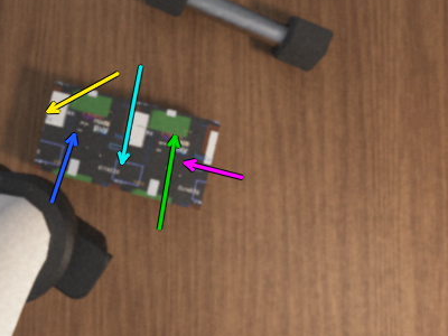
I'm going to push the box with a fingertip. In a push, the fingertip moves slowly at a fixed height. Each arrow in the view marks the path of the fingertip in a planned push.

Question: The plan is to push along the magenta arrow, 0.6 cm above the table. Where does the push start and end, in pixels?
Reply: From [241, 177] to [185, 163]

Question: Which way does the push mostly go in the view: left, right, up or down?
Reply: left

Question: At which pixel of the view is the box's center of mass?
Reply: [125, 146]

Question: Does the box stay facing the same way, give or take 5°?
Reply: Yes.
